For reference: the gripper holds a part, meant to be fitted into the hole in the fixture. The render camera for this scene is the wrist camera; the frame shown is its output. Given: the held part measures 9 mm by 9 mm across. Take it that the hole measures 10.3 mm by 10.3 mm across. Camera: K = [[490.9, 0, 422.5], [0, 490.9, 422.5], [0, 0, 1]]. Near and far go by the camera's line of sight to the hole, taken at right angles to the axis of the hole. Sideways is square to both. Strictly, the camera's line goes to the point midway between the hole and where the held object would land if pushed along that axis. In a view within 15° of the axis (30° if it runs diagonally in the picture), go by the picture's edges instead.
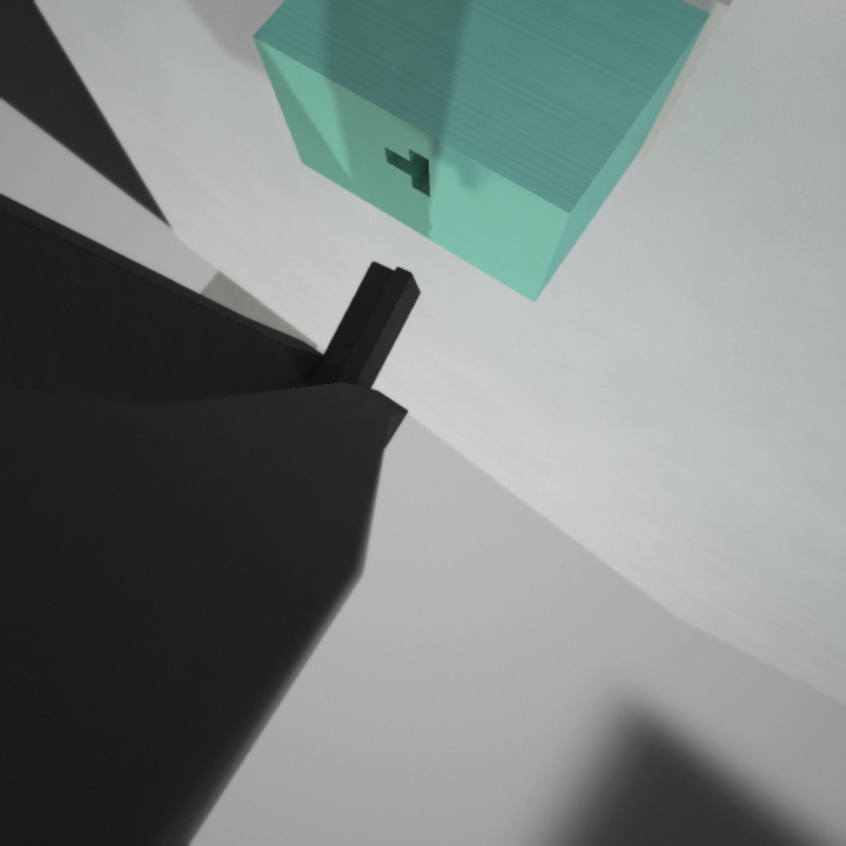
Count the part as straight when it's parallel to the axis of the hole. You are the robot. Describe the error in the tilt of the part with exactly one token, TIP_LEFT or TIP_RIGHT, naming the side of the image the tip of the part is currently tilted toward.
TIP_LEFT
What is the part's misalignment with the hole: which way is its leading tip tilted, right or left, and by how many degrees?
Left, 10 degrees
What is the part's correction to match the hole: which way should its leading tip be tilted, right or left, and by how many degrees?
Right, 10 degrees
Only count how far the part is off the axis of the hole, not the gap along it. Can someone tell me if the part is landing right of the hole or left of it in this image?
It's landing right of it.
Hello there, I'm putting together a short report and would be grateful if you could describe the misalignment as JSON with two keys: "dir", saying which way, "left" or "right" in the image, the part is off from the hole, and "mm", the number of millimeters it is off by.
{"dir": "right", "mm": 10}
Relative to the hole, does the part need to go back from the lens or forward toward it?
Back from the lens, 5 mm.
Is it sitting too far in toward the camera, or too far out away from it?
Too far in toward the camera
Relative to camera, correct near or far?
Far
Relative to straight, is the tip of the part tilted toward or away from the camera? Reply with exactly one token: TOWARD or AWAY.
TOWARD
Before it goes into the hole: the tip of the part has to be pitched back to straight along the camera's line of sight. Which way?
Away from the lens
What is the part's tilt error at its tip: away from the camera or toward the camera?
The tip is off by 5° toward the camera.
